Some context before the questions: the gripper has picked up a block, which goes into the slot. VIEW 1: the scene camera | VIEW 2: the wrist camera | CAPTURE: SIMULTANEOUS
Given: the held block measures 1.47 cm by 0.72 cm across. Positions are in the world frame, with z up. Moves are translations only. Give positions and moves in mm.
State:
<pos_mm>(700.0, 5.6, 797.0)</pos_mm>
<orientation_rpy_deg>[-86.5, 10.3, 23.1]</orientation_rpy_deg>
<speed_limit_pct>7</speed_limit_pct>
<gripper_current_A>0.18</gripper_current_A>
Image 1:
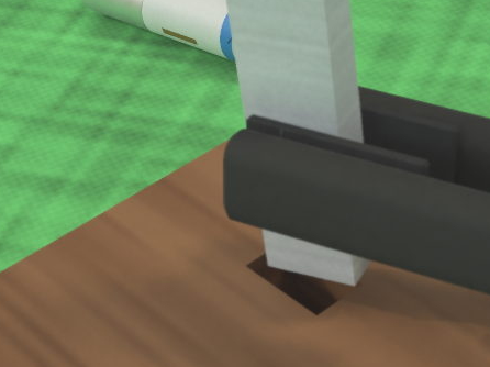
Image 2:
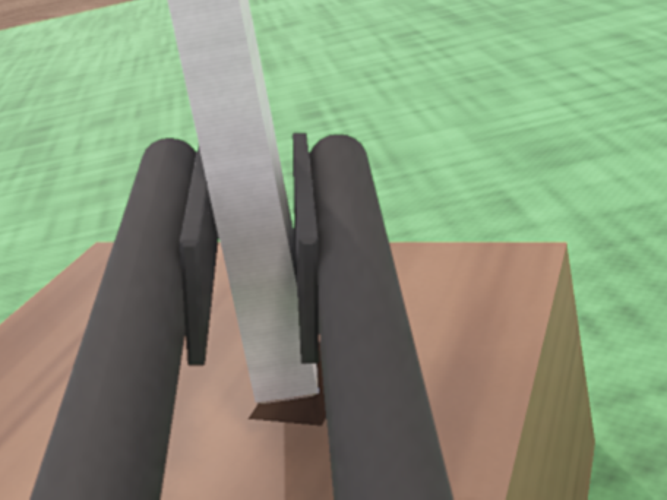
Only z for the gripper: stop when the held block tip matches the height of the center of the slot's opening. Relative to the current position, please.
(0.0, 0.0, -4.9)
